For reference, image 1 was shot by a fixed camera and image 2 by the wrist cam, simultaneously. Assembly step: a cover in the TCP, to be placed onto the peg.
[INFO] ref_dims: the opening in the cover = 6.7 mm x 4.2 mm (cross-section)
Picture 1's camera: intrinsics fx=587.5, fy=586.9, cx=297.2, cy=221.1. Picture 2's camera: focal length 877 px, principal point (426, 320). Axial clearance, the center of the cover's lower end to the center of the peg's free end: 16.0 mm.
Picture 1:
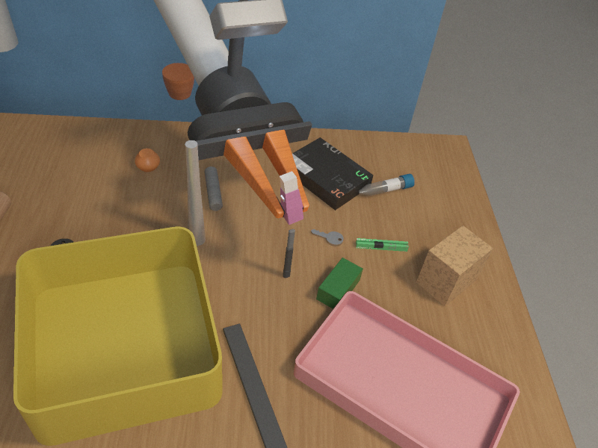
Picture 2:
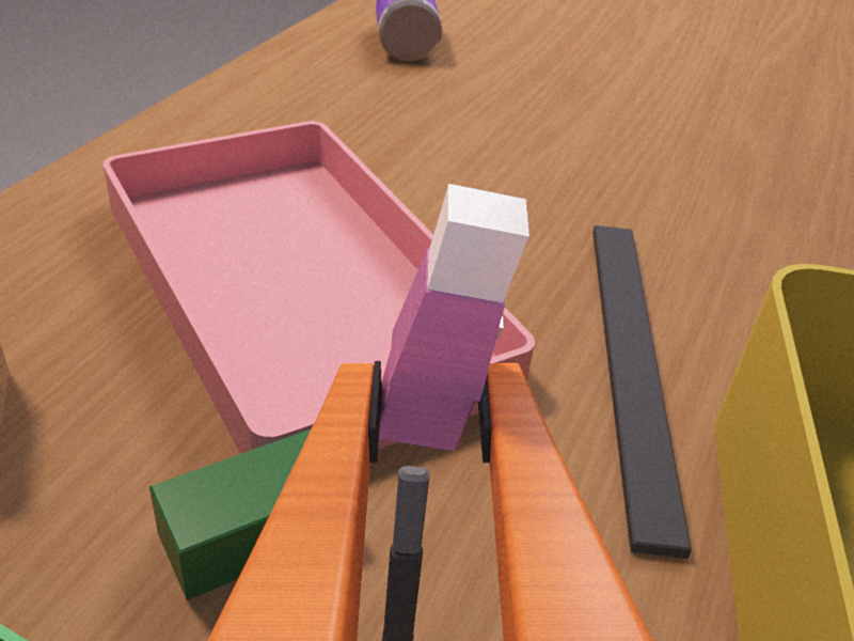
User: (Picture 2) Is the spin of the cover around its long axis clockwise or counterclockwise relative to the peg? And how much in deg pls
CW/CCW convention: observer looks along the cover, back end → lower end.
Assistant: 1 degree counterclockwise
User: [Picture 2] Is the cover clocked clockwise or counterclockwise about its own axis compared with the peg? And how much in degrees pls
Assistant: 1 degree counterclockwise
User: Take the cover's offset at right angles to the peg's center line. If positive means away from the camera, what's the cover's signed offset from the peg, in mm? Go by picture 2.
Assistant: -1.1 mm
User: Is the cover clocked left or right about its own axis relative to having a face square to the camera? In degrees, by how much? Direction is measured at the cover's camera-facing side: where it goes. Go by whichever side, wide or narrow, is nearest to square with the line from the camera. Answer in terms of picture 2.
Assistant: 13 degrees right
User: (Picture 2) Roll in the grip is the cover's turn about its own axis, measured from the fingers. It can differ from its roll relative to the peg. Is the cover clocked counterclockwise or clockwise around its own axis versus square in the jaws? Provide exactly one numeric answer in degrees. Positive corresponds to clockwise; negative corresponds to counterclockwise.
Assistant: 1
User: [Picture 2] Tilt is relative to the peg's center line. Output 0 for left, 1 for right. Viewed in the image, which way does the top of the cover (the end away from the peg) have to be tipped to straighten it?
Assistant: 0
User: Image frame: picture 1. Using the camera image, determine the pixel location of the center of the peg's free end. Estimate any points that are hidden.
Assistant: (291, 230)
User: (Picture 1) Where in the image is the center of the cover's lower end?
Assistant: (293, 217)
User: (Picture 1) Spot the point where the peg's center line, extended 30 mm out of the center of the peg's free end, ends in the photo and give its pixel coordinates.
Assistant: (294, 208)
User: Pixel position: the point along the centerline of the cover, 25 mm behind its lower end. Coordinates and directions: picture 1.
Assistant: (290, 198)
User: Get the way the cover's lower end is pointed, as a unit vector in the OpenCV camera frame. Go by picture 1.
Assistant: [0.09, 0.69, 0.72]
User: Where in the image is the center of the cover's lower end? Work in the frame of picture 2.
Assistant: (417, 418)
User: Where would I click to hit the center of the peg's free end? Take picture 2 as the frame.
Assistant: (414, 470)
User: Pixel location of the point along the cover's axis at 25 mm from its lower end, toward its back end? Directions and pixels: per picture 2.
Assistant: (447, 328)
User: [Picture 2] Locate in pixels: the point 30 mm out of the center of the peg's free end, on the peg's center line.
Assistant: (425, 359)
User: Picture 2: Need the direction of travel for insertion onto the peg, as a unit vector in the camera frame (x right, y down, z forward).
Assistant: [-0.08, 0.78, 0.62]
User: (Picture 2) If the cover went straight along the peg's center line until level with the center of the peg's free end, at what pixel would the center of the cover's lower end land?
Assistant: (411, 474)
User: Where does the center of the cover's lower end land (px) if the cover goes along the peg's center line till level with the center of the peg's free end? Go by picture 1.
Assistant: (292, 229)
